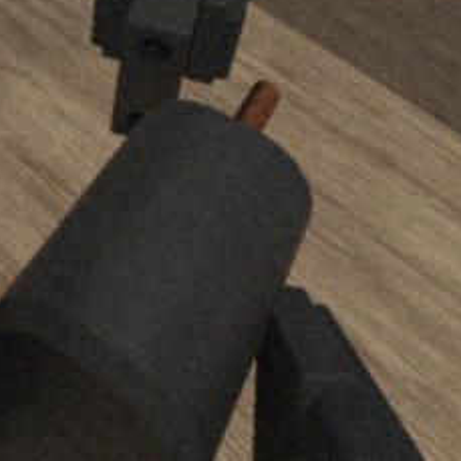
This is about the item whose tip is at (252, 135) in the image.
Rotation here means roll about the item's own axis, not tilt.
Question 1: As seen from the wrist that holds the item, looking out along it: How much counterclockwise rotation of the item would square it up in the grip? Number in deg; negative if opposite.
5.5
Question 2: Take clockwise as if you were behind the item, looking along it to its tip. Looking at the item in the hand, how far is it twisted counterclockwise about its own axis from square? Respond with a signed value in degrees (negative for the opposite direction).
-5.5
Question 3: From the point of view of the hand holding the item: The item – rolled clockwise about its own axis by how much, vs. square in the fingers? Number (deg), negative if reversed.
5.5
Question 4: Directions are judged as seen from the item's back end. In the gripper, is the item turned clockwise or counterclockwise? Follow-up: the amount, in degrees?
clockwise, 5.5°
